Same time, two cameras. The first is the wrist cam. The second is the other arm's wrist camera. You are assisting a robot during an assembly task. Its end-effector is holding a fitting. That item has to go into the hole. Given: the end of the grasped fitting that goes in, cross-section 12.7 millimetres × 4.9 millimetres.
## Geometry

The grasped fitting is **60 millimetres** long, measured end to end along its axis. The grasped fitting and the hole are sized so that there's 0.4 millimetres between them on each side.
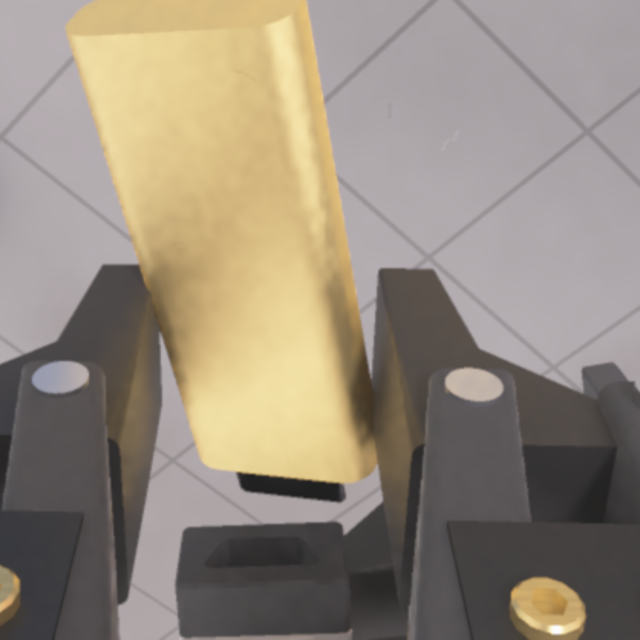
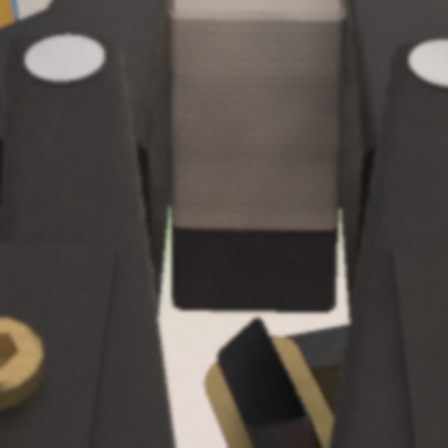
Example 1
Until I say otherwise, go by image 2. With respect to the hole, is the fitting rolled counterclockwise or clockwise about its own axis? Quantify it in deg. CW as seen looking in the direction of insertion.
clockwise, 18°
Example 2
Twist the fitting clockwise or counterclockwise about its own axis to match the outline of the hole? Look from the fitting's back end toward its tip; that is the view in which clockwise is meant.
counterclockwise
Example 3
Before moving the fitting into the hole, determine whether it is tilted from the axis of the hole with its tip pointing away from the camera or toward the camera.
toward
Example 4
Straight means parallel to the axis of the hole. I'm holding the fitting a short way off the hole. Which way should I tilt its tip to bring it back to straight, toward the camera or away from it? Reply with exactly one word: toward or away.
away
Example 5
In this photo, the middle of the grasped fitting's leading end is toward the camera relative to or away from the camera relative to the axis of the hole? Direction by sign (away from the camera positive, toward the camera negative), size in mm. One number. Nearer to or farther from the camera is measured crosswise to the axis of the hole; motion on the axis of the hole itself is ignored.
-4.6
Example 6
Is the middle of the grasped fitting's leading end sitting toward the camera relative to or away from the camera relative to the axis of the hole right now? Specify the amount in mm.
toward, 4.6 mm
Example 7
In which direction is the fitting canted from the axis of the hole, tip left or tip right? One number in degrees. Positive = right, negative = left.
-18
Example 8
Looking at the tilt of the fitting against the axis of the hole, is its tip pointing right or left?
left
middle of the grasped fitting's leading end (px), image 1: (297, 481)
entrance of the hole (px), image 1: (261, 551)
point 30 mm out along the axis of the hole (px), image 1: (246, 316)
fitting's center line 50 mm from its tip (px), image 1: (206, 107)
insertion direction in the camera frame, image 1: [0.06, 0.96, 0.27]
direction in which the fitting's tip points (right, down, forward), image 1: [0.19, 0.82, 0.54]
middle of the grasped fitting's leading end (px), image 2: (256, 375)
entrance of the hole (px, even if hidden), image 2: (254, 237)
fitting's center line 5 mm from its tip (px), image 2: (274, 420)
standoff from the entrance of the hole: 9.4 mm
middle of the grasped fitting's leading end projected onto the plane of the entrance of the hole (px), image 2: (257, 272)
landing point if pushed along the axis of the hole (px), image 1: (301, 551)
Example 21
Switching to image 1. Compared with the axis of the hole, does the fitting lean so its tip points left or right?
right
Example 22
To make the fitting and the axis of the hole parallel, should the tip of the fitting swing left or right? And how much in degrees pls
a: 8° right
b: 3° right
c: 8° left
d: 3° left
c
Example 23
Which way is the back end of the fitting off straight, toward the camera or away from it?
Toward the camera, by 18°.
